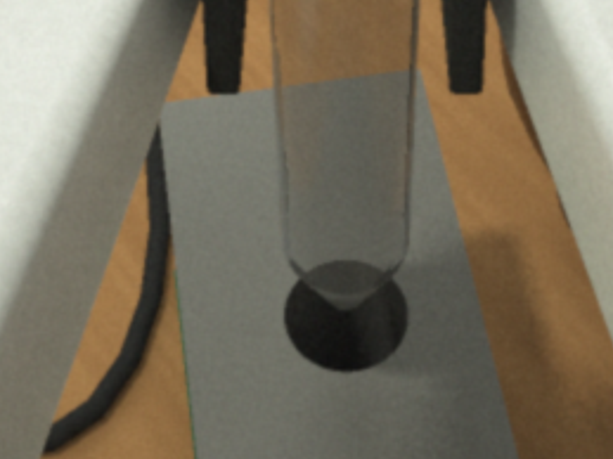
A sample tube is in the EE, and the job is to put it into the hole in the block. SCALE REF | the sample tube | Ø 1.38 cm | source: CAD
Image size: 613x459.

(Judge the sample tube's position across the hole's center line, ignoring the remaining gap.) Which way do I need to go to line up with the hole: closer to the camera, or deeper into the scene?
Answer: Deeper into the scene.

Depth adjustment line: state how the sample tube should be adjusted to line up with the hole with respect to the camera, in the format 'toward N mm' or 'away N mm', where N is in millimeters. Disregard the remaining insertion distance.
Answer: away 2 mm

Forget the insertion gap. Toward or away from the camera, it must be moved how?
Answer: Away from the camera
